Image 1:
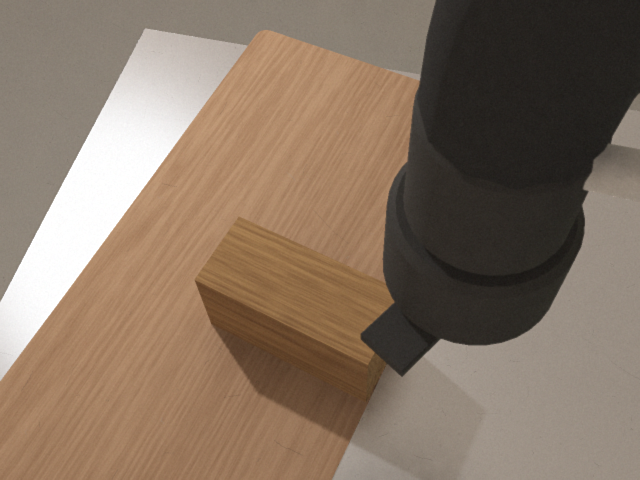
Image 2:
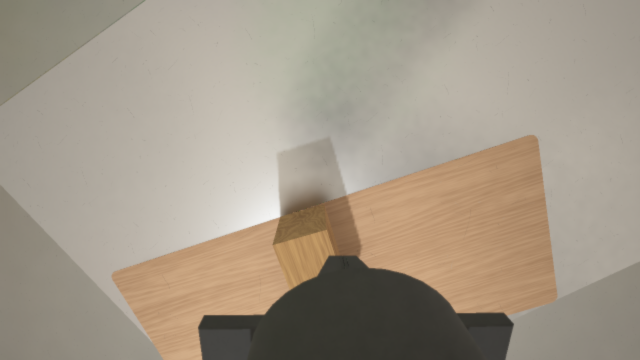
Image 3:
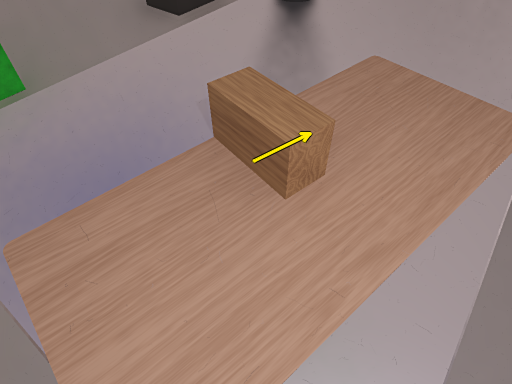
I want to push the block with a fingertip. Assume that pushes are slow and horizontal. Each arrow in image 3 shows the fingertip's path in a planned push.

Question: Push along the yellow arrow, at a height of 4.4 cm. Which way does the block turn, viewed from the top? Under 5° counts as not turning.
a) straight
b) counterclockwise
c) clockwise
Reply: b
